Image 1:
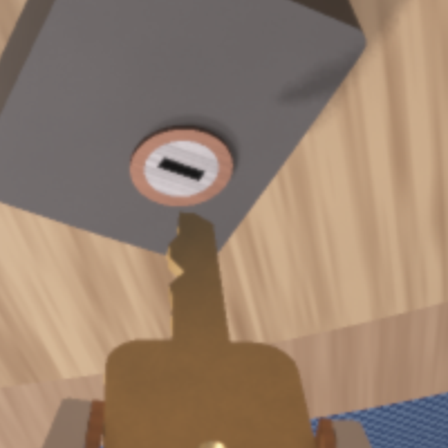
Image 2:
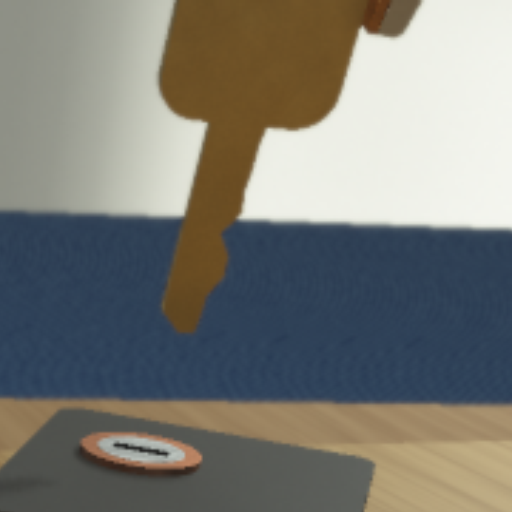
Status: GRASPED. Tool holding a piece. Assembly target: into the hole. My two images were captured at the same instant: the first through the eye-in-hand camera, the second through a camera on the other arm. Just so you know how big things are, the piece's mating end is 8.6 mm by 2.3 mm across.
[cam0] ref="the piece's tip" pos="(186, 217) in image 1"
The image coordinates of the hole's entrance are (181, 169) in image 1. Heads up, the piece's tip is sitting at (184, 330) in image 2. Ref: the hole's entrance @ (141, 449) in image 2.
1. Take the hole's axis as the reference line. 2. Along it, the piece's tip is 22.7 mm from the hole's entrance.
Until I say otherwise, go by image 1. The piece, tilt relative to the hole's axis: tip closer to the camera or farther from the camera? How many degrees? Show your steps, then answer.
If it were straight, the piece would be seen about 45° from end-on
It's seen about 35° from end-on
Its back end leans 45 - 35 = 10° closer to the camera, so its tip points farther from the camera
Answer: 10° farther
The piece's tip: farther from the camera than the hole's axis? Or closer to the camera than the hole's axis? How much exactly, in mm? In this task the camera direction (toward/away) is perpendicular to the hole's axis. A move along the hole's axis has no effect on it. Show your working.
Image 1: tip at (186, 217), hole at (181, 169)
Image 2: tip at (184, 330), hole at (141, 449)
Let g be the gap along the axis, d the offset away from image 1's camera, and s the offset to the right in image 1
s ≈ 0.0 mm
In image 1 it looks 8.4 mm out along the axis: 0.66 g + 0.75 d = 8.4
In image 2 it looks 19.6 mm out along the axis: 0.96 g + 0.25 d - 0.1 s = 19.6
Solving: g = 22.7 mm, d = -8.8 mm
Answer: 8.8 mm closer
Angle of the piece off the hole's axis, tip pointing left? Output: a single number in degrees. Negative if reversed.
0
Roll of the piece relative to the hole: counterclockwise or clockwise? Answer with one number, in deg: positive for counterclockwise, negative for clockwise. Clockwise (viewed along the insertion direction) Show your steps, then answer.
Across its tip, its midline runs from (178, 217) to (193, 218)
Matched to the hole, that would run from (179, 215) to (192, 220)
So it's rolled about 21° counterclockwise
Answer: 21
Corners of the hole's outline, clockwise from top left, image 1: (163, 156), (206, 171), (199, 181), (156, 167)
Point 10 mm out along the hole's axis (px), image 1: (184, 204)
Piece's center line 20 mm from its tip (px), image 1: (193, 291)
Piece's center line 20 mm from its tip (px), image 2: (216, 207)
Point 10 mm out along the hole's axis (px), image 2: (151, 392)
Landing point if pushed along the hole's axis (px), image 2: (158, 465)
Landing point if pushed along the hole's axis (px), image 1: (178, 135)
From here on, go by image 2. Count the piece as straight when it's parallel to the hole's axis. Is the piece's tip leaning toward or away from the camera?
It's leaning away from the camera.
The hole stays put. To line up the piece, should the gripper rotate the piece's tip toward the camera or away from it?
Rotate the tip 9° toward the camera.
